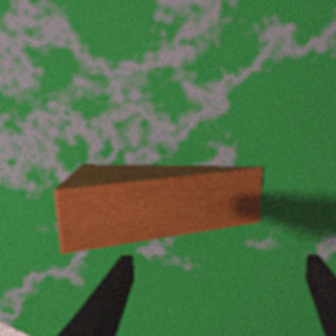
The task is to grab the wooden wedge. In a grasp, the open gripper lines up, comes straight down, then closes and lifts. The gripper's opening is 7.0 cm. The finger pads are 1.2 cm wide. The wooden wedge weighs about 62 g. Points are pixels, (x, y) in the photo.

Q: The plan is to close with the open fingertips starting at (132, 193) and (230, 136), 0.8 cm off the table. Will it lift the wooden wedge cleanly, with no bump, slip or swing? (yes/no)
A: no
